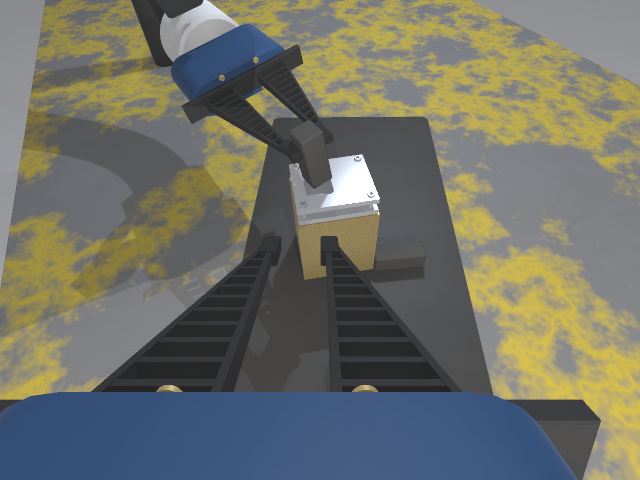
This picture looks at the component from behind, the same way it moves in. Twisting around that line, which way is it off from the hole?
Counterclockwise.
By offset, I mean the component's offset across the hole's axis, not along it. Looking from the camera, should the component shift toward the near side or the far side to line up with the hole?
Near side
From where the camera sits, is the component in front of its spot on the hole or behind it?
behind
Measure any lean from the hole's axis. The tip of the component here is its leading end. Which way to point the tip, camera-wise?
Toward the camera.
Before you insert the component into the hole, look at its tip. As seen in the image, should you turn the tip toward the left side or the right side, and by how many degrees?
The left side, 8 degrees
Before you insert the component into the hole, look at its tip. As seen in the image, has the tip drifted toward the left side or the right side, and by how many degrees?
The right side, 8 degrees
